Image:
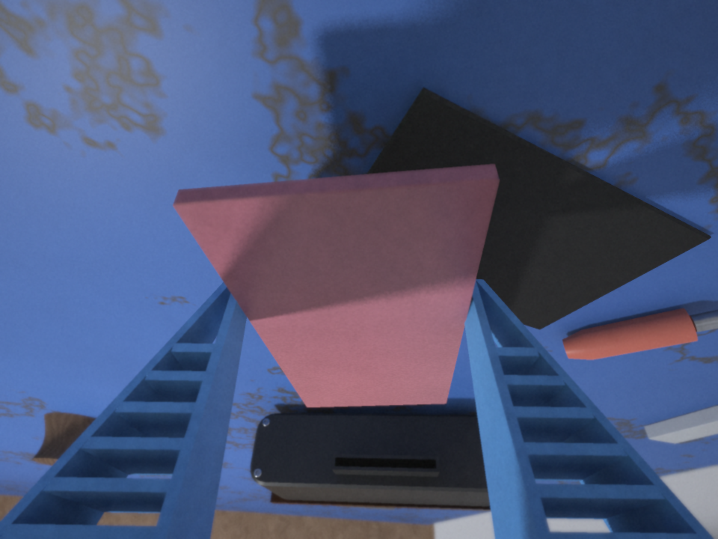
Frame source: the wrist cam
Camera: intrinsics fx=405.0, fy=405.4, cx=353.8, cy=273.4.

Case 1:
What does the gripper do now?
Shift the held piece 5.6 mm toward the bottom of the picture. Then guide it straight in.
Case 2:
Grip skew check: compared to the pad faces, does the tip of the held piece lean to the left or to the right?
Right
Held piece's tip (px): x=375, y=400
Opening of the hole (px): x=384, y=462
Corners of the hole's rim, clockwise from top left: x=335, y=457, x=435, y=459, x=436, y=468, x=334, y=466
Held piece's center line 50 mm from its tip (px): x=361, y=334
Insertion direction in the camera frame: [0.11, 0.59, 0.80]
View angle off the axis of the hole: 11 degrees
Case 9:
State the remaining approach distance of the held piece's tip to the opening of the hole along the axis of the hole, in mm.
Unclear from nearly end-on: probably 63 to 85 mm. A look from the side would help.
